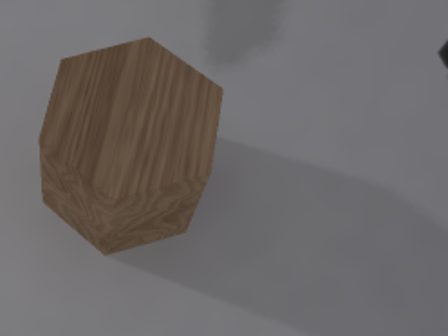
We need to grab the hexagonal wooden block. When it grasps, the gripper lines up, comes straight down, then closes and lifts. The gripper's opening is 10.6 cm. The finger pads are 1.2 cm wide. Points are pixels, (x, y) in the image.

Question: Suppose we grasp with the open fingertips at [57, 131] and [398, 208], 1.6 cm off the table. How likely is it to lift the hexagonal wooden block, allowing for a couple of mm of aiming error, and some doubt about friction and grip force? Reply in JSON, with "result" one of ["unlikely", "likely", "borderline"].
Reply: {"result": "borderline"}
